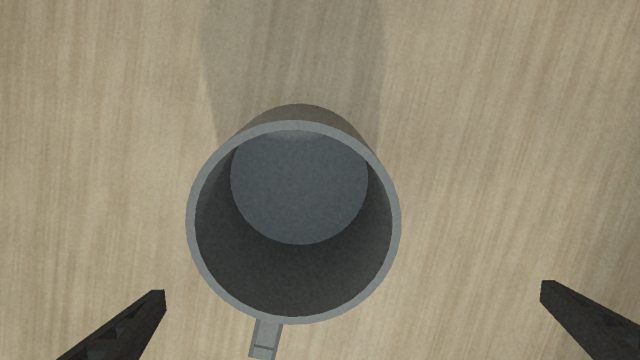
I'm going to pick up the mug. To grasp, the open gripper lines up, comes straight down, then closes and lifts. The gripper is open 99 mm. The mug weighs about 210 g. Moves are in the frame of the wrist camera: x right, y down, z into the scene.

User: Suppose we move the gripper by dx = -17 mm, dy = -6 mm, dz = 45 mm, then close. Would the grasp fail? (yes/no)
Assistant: yes

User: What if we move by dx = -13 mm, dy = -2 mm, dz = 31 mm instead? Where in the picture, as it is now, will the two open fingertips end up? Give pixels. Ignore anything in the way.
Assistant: (159, 267) and (457, 260)
